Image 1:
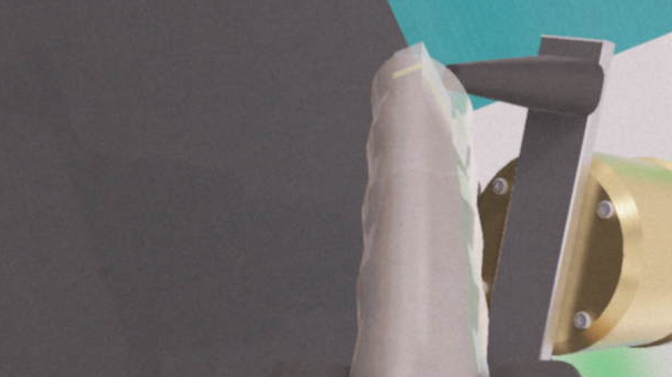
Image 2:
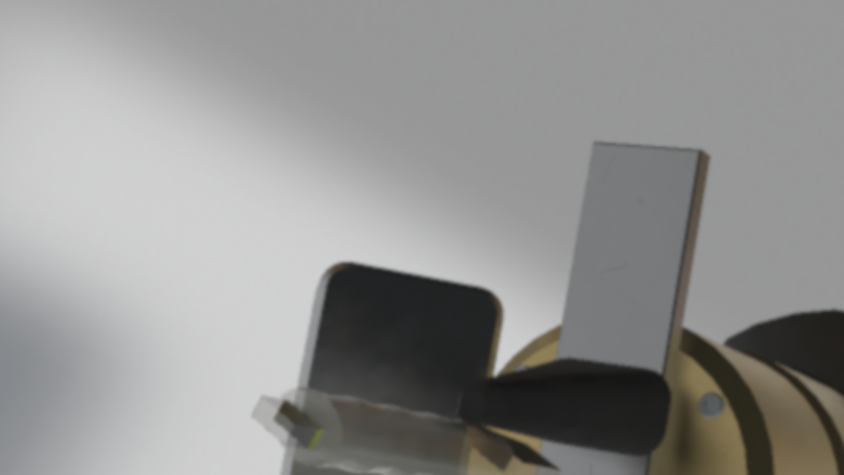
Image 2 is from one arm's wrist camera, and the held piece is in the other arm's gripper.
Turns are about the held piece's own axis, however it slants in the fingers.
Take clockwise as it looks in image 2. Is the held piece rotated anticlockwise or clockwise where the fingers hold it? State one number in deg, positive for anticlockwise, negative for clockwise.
-24
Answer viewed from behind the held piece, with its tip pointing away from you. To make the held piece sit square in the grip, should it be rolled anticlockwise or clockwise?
clockwise
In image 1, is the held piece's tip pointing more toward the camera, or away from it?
away
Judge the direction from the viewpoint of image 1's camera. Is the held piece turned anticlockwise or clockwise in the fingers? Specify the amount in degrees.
anticlockwise, 24°
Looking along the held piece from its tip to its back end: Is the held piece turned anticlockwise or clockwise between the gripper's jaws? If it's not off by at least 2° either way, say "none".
clockwise
